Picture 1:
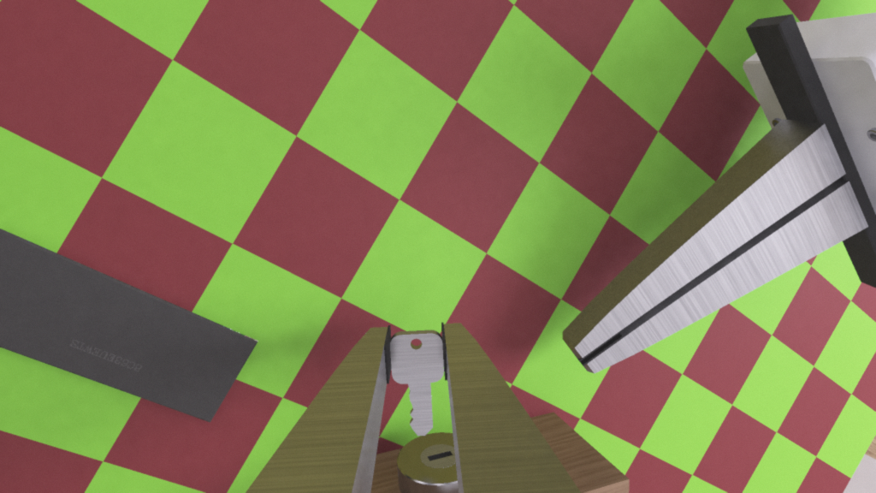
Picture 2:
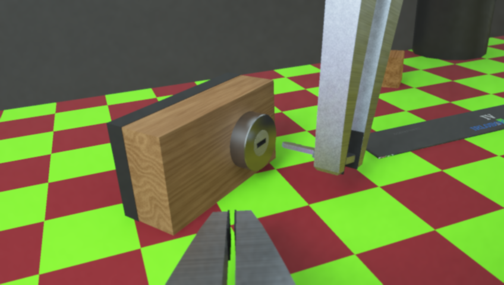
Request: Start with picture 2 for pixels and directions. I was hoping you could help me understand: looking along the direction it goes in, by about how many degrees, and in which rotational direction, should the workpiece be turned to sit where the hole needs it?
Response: 17° counterclockwise

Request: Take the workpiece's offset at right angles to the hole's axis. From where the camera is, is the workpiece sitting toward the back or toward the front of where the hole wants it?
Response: back

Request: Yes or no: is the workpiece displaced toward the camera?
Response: No

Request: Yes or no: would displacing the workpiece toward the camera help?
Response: Yes

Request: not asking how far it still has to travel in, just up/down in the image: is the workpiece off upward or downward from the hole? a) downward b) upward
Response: b

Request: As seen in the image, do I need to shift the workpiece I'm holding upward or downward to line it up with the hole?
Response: downward
